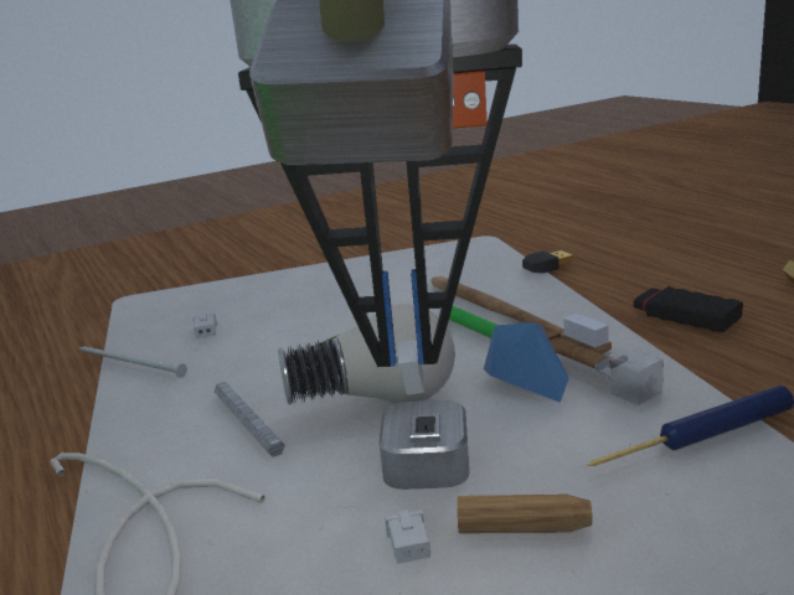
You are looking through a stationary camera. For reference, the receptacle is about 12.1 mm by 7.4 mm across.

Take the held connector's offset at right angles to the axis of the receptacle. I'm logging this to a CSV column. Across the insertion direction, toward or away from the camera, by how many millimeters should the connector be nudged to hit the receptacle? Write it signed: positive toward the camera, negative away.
9.7

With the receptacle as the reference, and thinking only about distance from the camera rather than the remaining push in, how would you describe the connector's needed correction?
Closer to the camera

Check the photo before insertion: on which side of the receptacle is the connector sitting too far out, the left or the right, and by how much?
The left, 2.5 mm

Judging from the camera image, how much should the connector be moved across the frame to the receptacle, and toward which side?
2.5 mm toward the right

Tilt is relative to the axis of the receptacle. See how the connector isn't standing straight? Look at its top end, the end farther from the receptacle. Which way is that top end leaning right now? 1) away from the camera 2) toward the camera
2

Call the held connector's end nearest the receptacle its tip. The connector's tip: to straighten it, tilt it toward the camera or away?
Toward, by 13°.
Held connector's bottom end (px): [415, 384]
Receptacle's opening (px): [425, 424]
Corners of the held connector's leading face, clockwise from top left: [406, 375], [423, 373], [424, 393], [406, 395]
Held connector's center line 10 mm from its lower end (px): [410, 364]
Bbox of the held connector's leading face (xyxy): [406, 373, 424, 395]
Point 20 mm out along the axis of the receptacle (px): [421, 377]
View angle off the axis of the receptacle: 59 degrees
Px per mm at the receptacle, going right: 2.7

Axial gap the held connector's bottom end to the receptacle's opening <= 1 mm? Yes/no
No
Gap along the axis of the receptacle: 1.22 cm
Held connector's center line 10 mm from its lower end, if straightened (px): [413, 361]
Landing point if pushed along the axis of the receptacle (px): [417, 412]
